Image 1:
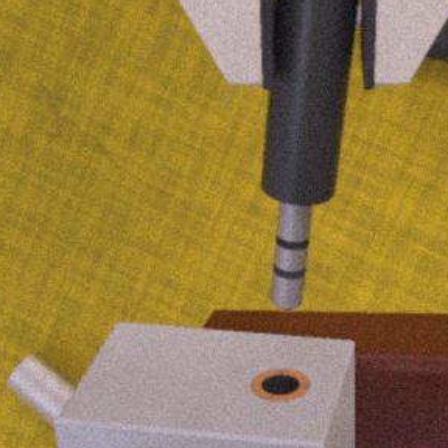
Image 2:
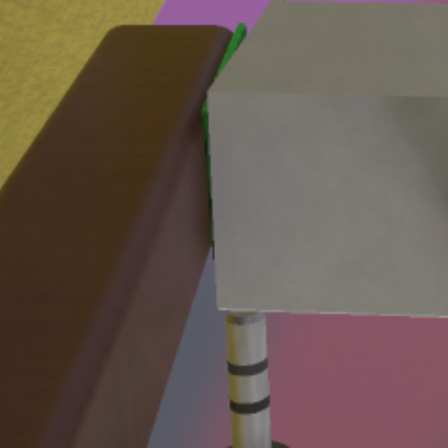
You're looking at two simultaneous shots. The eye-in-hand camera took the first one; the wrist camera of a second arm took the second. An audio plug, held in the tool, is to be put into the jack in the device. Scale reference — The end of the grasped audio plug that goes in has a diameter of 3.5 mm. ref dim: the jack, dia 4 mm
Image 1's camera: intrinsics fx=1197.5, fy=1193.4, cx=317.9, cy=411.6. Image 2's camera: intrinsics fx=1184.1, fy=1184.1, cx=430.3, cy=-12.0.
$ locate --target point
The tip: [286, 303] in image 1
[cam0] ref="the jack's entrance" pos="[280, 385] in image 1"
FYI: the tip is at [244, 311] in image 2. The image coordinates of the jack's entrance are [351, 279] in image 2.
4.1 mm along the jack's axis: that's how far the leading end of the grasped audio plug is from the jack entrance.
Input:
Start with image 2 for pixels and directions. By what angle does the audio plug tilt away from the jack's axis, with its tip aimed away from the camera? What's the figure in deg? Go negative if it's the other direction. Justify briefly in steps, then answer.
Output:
Tip at [244, 311]
10 mm back along its center line: [250, 418]
If it were straight, that would be at [248, 410]
The difference has a component of 8.9 px nearer to the camera
At about 6.63 px/mm, that's 8.9 / 6.63 = 1.3 mm
Its tail end leans asin(1.3 / 10) = 7° that way, so its tip points further from the camera
Answer: +7
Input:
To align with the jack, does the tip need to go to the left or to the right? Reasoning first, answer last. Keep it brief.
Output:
Tip at [244, 311], jack at [351, 279]
Gap along the axis ≈ 4.1 mm
Pushed straight in, it lands at [243, 269]
Its miss has a component of 108.3 px to the left
Scale that way ≈ 11.61 px/mm
Offset = 108.3 / 11.61 = 9.3 mm
Answer: right
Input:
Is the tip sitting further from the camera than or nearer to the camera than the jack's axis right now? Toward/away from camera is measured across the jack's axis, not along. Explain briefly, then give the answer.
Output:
Image 2: tip at [244, 311], jack at [351, 279]
Image 1: tip at [286, 303], jack at [280, 385]
Let g be the gap along the axis, d the offset away from image 2's camera, and s the offset to the right in image 2
s ≈ -9.3 mm
In image 2 it looks 2.5 mm out along the axis: 0.88 g - 0.47 d - 0.02 s = 2.5
In image 1 it looks 0.9 mm across the axis (right is positive): -0.92 d - 0.39 s = 0.9
Solving: g = 4.2 mm, d = 3.0 mm
Answer: further
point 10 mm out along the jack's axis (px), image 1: [277, 300]
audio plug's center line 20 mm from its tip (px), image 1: [303, 132]
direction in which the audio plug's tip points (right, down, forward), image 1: [-0.10, 0.78, 0.61]
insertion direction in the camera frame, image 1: [0.02, 0.83, 0.56]
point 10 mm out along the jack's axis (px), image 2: [353, 382]
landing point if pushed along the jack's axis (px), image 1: [287, 336]
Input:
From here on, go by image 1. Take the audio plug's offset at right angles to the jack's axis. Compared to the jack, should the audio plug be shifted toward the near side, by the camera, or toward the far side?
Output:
Toward the near side, 9.7 mm.
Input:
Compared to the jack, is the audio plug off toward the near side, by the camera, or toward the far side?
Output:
Toward the far side, 9.7 mm.
